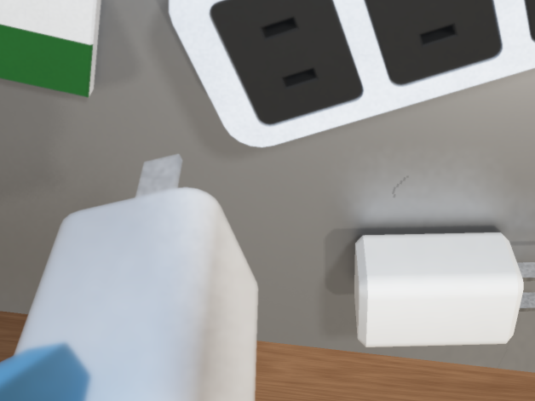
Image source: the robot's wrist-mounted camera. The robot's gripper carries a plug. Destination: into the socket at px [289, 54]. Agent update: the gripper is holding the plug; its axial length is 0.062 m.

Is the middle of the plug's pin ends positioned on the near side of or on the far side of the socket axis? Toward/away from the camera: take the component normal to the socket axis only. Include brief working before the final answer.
Leading end at (177, 186), socket at (289, 54)
Gap along the axis ≈ 38.3 mm
Pushed straight in, it lands at (204, 84)
Its miss has a component of 45.1 px to the far side
Scale that way ≈ 4.03 px/mm
Offset = 45.1 / 4.03 = 11.2 mm
Answer: far side

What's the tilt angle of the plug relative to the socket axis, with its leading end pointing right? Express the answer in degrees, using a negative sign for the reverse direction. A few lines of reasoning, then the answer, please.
Leading end at (177, 186)
30 mm back along its center line: (153, 321)
If it were straight, that would be at (144, 313)
The difference has a component of 10.1 px right
At about 7.14 px/mm, that's 10.1 / 7.14 = 1.4 mm
Its back end leans asin(1.4 / 30) = 3° that way, so its leading end points left
Answer: -3

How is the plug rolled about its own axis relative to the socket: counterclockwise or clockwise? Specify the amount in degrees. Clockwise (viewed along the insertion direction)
clockwise, 5°

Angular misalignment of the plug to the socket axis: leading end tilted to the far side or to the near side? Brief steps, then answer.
Leading end at (177, 186)
30 mm back along its center line: (153, 321)
If it were straight, that would be at (144, 313)
The difference has a component of 7.5 px to the far side
At about 4.73 px/mm, that's 7.5 / 4.73 = 1.6 mm
Its back end leans asin(1.6 / 30) = 3° that way, so its leading end points to the near side
Answer: near side
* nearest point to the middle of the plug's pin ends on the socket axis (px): (284, 151)
